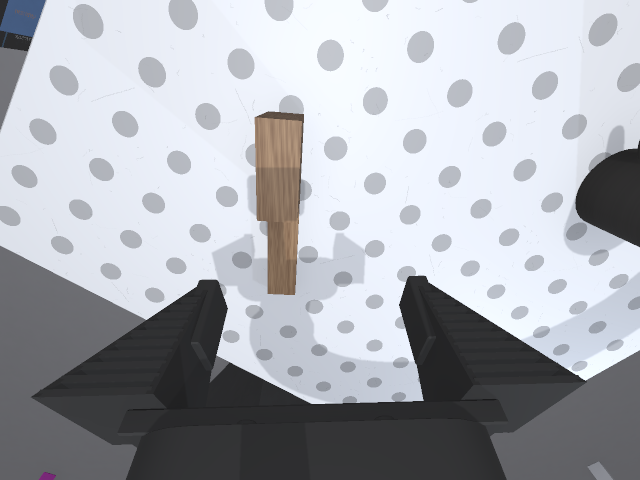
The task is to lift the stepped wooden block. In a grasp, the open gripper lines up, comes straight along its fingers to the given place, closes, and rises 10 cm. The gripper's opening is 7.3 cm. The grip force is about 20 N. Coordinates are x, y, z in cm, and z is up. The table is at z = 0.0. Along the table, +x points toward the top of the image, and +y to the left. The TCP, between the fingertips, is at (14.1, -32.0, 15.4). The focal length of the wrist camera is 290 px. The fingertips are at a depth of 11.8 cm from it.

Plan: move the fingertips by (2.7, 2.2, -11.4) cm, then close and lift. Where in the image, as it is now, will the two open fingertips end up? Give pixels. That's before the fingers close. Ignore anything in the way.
(229, 165) and (331, 164)

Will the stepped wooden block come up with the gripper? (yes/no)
yes
